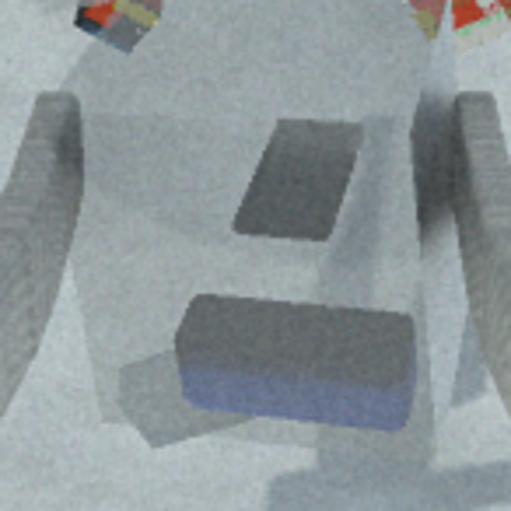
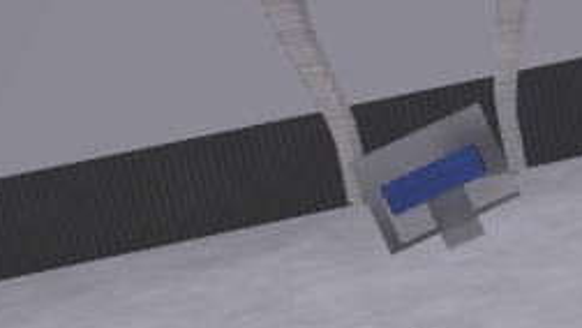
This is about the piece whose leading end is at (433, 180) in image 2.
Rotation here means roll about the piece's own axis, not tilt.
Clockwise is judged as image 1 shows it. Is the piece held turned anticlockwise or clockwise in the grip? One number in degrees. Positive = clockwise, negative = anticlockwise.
14

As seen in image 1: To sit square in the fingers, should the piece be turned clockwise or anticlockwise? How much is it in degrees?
Anticlockwise, 14°

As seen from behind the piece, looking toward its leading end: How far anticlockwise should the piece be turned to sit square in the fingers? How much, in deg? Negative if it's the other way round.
14

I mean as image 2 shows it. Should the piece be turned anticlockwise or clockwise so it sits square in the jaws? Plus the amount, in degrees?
Clockwise, 14°
